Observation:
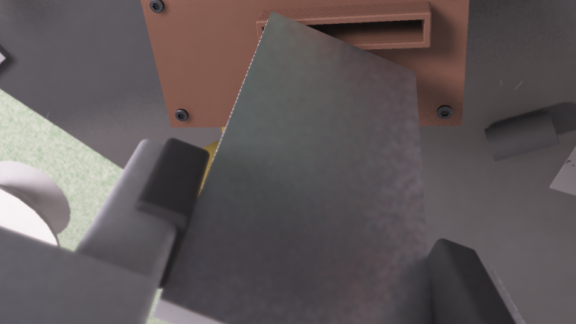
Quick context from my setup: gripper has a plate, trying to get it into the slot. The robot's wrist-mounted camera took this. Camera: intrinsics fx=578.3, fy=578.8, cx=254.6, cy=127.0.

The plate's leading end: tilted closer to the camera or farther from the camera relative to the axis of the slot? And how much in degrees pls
closer, 3°
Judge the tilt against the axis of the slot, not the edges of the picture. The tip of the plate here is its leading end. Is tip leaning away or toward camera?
toward
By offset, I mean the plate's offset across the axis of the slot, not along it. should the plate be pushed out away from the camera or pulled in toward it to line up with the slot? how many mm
pulled in toward the camera, 2 mm
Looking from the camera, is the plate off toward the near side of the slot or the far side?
Far side
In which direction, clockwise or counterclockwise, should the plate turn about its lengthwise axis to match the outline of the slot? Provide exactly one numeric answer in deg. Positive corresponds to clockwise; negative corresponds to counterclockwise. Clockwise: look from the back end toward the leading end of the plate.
-28
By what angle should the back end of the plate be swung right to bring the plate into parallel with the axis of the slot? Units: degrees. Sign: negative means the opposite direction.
-1
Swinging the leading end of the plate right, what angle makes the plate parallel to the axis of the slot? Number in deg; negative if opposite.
1
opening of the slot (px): (341, 34)
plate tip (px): (340, 48)
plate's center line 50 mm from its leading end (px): (324, 156)
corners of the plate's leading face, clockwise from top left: (271, 10), (415, 71), (406, 85), (265, 25)
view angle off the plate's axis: 28°
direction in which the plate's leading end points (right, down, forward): [0.19, -0.58, 0.79]
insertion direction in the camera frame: [0.20, -0.53, 0.83]
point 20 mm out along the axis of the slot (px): (335, 64)
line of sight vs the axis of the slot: 23°
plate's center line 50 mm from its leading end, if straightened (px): (321, 144)
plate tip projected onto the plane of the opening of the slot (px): (341, 42)
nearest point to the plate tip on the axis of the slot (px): (340, 40)
